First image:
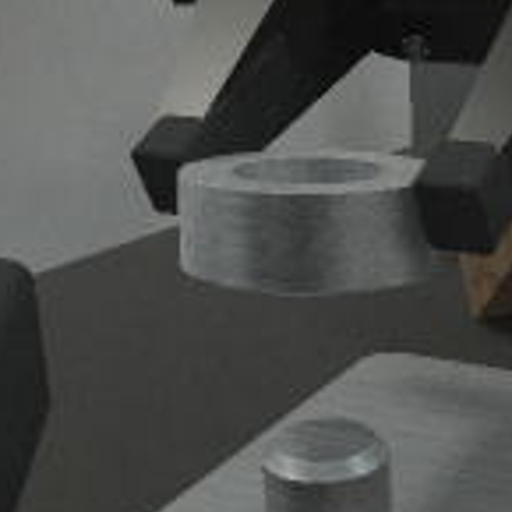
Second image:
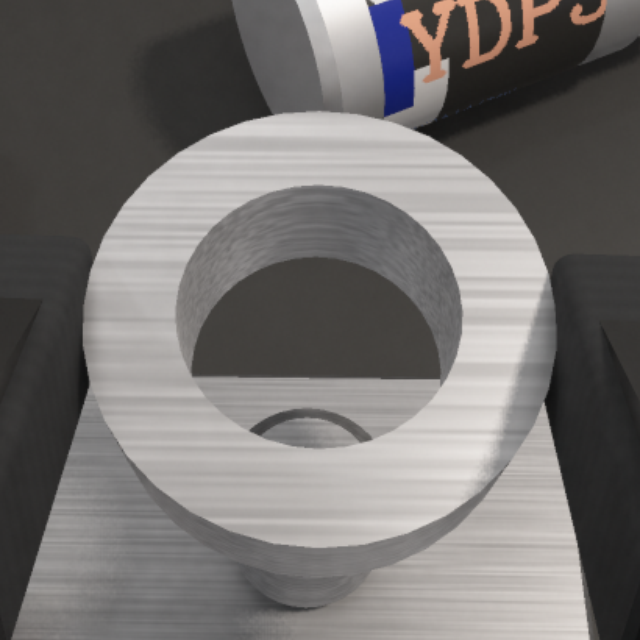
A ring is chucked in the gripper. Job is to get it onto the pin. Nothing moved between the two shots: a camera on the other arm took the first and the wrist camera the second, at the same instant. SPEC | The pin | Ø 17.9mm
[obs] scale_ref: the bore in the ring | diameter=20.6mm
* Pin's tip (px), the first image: [324, 439]
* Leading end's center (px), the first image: [310, 262]
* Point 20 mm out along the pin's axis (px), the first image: [316, 303]
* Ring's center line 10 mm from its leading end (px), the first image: [309, 187]
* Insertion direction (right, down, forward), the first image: [0.05, 0.92, 0.38]
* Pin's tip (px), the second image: [307, 479]
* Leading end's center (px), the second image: [315, 368]
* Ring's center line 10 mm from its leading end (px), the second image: [318, 321]
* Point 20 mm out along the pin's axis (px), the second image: [309, 399]
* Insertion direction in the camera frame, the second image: [0.01, 0.49, 0.87]
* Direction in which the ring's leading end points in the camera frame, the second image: [0.01, 0.40, 0.92]
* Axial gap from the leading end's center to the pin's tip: 26 mm
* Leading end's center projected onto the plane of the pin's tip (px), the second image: [311, 477]
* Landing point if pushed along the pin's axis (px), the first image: [321, 439]

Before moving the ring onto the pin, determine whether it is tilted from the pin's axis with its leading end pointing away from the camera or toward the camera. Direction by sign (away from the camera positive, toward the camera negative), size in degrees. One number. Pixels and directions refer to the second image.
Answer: 5.9

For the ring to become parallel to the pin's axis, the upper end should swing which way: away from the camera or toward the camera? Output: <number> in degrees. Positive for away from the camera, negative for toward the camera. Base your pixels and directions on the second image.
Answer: 5.9

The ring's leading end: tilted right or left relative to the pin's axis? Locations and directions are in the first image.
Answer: Left

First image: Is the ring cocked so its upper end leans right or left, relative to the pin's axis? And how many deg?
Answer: 3.1° right
